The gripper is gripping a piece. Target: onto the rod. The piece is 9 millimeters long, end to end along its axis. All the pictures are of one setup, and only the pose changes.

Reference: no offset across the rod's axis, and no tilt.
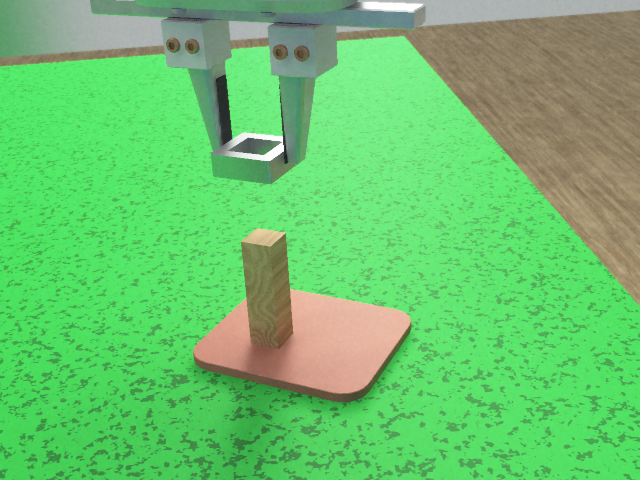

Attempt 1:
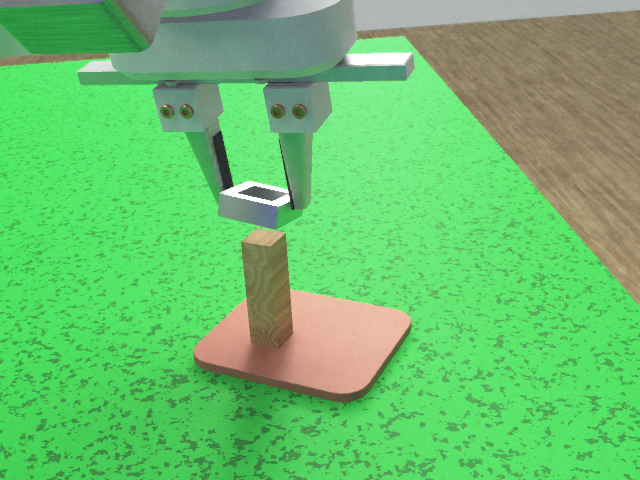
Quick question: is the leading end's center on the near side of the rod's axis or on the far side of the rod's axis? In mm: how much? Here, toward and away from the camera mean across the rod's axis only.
0.2 mm to the far side
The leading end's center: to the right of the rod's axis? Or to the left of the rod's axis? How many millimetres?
0.3 mm left
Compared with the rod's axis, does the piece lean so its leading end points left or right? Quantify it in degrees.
10 deg left
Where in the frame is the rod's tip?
(263, 237)
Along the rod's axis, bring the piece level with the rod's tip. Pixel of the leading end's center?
(262, 236)

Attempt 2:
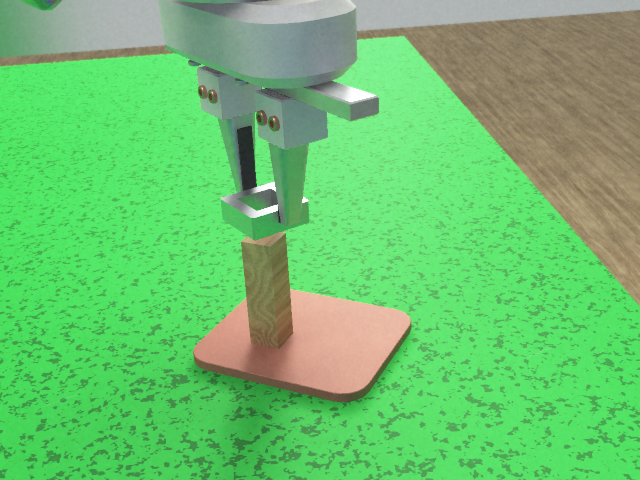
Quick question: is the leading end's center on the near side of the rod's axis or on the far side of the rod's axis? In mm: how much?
1.9 mm to the near side
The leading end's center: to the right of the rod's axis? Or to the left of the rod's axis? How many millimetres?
1.4 mm right
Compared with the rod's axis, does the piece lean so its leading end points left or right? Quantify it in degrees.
0 deg
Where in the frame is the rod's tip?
(263, 237)
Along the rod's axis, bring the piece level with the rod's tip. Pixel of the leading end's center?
(267, 239)

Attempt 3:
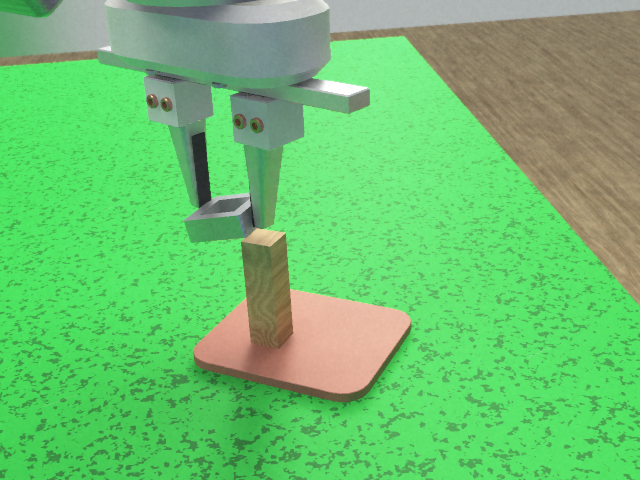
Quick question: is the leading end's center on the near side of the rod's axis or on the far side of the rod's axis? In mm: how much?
3.9 mm to the near side
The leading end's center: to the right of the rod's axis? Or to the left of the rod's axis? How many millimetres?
11.2 mm left
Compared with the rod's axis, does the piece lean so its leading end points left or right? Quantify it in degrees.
11 deg right
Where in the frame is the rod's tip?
(263, 237)
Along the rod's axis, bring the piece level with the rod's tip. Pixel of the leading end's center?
(234, 244)
